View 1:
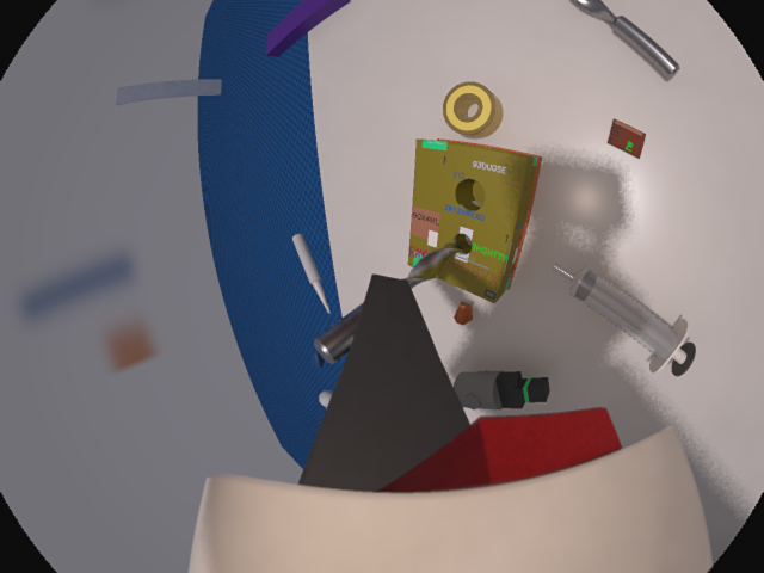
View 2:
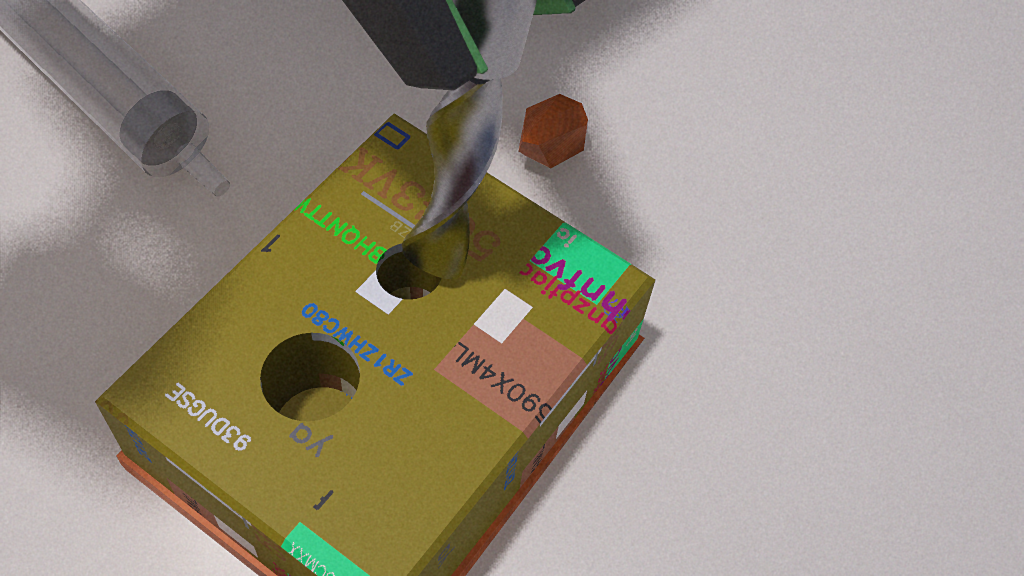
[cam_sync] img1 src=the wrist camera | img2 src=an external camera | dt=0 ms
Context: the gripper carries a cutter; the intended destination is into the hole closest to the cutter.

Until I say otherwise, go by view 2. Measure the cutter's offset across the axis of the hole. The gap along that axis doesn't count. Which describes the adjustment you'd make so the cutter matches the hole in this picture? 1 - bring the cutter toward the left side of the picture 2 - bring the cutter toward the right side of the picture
1

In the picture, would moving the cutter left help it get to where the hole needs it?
Yes

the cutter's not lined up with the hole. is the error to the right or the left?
to the right

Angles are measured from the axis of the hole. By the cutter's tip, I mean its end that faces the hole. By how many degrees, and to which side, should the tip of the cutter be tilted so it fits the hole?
9° to the right

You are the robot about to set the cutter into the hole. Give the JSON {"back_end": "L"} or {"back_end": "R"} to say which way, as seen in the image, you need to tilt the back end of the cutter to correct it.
{"back_end": "L"}

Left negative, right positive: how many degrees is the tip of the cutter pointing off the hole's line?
-9°

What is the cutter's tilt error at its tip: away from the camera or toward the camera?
The tip is off by 8° toward the camera.

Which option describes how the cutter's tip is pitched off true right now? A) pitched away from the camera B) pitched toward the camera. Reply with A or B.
B

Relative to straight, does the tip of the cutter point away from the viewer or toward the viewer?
toward
